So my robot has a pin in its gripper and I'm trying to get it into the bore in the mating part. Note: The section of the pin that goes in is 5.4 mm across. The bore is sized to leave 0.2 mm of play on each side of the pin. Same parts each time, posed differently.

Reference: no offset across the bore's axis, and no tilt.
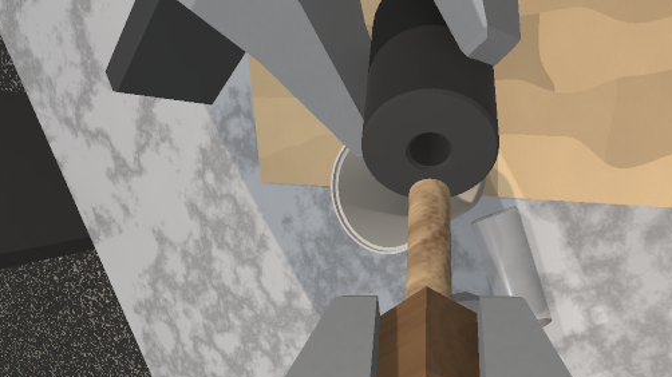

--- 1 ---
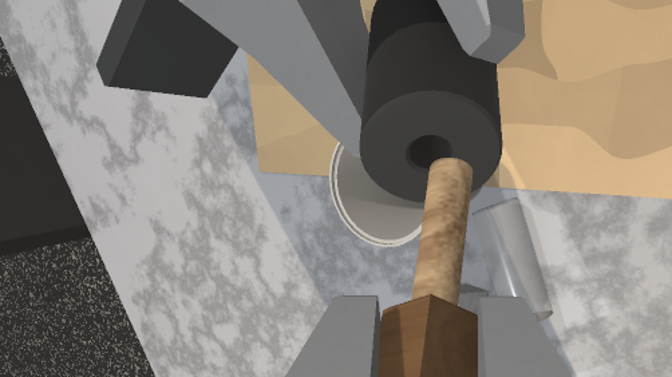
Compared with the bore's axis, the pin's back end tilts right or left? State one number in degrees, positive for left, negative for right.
7
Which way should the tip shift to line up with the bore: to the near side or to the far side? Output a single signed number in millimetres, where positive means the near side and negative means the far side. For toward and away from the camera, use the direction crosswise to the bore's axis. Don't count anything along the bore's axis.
-2.7
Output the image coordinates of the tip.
(451, 171)
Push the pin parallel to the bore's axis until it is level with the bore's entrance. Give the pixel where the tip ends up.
(450, 138)

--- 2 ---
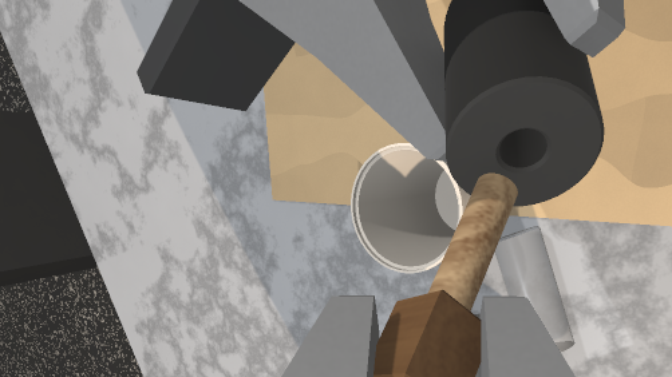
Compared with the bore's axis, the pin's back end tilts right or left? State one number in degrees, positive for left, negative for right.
22
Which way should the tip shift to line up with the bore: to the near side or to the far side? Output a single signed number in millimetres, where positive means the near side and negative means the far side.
3.1
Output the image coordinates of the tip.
(497, 188)
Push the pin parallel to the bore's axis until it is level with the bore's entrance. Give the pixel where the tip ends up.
(496, 175)

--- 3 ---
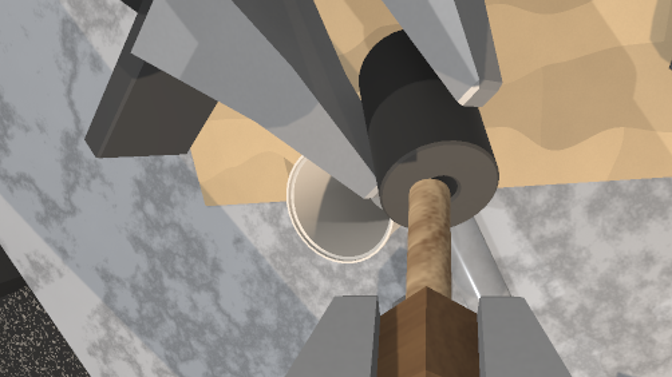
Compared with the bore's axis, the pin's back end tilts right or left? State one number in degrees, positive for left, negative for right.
10
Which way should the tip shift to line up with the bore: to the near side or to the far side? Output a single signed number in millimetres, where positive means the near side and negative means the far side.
-10.9
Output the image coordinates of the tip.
(429, 194)
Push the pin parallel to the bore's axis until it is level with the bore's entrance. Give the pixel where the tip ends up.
(416, 141)
